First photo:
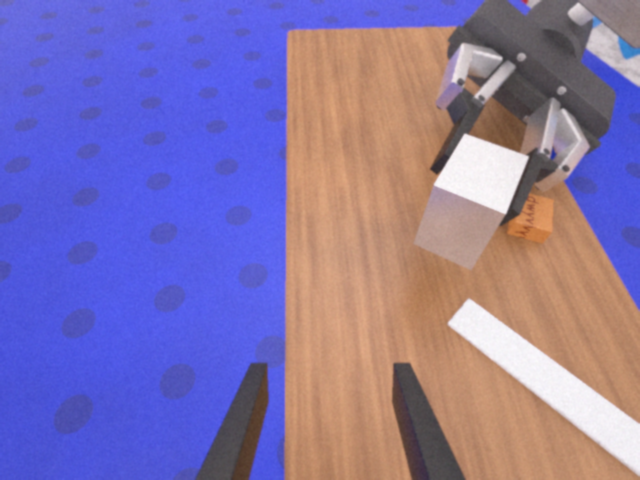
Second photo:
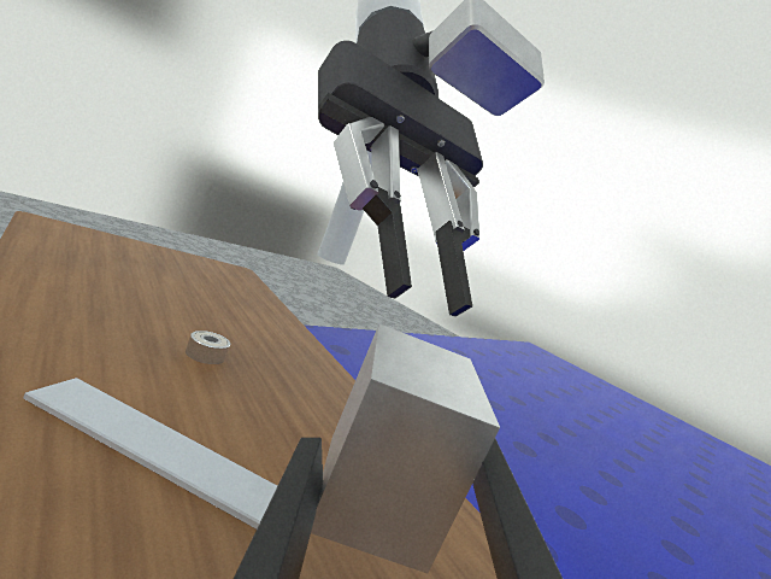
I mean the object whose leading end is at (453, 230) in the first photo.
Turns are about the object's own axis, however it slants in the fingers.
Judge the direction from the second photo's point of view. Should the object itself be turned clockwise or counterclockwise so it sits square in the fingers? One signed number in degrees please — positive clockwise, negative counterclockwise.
-22

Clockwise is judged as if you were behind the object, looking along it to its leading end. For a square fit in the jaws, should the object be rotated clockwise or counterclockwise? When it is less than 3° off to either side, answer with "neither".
counterclockwise
